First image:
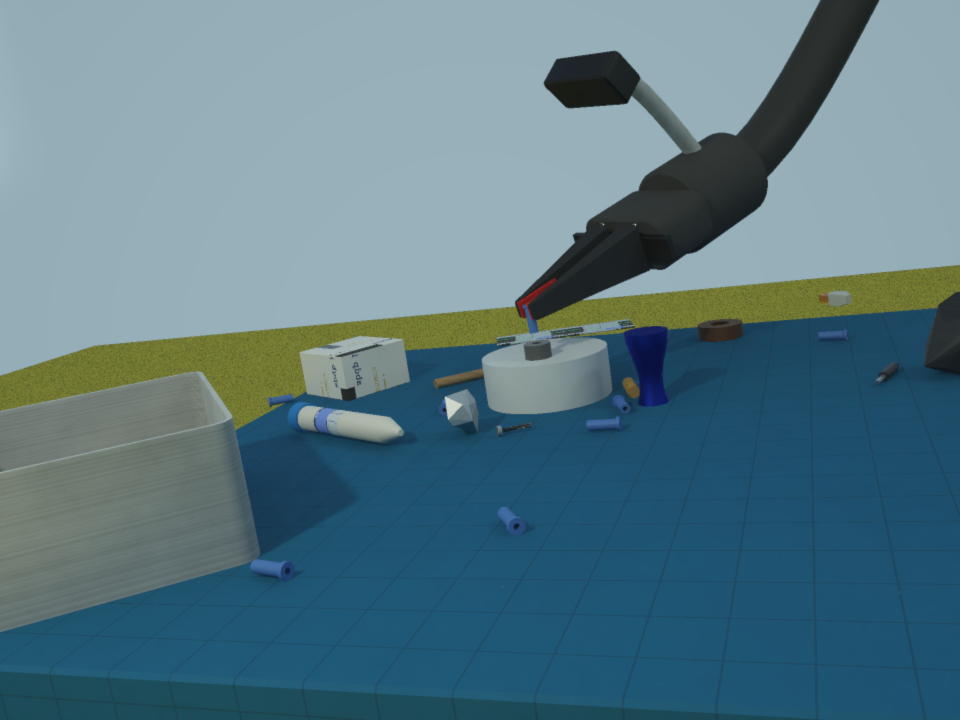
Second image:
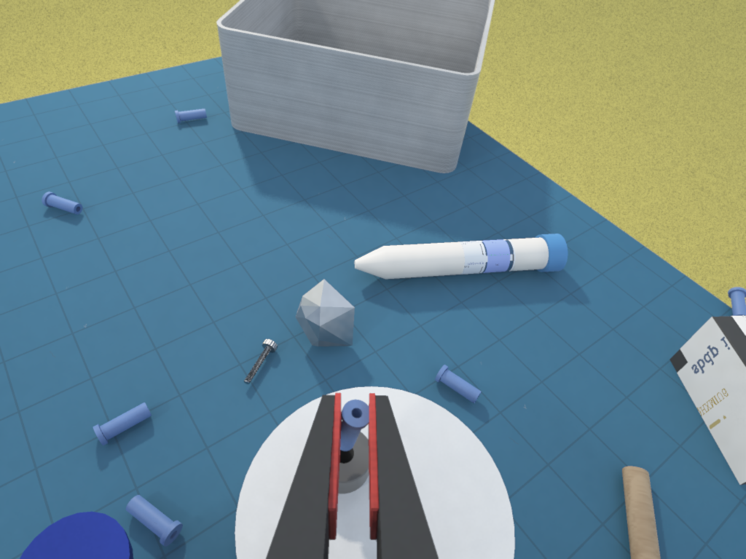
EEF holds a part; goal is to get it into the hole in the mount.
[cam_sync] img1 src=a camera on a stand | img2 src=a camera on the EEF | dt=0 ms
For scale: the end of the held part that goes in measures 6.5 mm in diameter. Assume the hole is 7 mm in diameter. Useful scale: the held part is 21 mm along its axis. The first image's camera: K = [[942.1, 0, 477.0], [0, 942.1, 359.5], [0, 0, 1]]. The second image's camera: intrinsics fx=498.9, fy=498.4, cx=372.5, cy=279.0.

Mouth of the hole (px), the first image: x=536, y=342
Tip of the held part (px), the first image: x=534, y=332
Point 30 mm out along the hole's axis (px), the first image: x=531, y=301
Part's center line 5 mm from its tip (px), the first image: x=532, y=326
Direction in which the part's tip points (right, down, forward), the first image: [0.21, 0.97, 0.09]
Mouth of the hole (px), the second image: x=343, y=453
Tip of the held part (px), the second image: x=344, y=441
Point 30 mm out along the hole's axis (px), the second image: x=347, y=412
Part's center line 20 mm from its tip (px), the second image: x=356, y=414
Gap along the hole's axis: 8 mm
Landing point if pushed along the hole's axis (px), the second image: x=343, y=450
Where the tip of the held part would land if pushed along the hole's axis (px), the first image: x=535, y=343
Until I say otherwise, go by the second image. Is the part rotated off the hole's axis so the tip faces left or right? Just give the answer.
Left
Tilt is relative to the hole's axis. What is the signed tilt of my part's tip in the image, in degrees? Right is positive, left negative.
-7°
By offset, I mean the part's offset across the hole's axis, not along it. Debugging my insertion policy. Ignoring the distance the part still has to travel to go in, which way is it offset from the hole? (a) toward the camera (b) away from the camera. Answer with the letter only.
b
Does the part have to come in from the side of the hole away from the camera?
Yes
